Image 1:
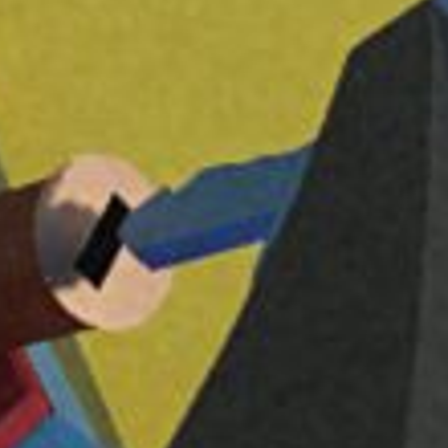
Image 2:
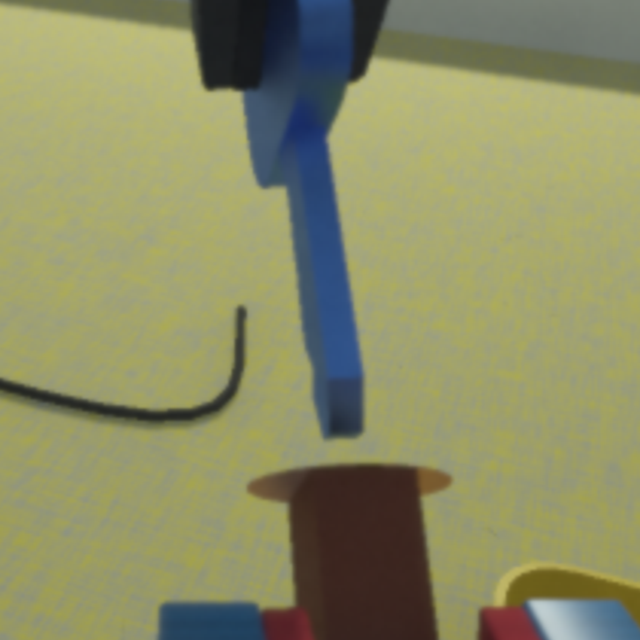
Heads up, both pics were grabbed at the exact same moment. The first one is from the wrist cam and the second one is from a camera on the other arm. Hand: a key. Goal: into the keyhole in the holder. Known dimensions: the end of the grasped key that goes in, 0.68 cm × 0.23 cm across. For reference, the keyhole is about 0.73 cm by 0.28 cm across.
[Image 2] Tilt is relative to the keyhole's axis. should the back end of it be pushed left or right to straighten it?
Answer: right
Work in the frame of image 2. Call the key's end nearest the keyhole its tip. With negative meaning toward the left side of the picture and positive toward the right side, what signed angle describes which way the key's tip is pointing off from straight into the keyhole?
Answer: +3°
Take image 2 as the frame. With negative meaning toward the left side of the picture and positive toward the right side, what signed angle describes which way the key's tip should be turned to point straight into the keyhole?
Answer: -3°
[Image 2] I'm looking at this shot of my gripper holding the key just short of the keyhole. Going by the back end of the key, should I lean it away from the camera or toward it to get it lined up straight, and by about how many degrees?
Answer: Away from the camera, 4°
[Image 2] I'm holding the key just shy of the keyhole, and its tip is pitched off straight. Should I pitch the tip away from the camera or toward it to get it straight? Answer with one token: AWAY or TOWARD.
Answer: TOWARD
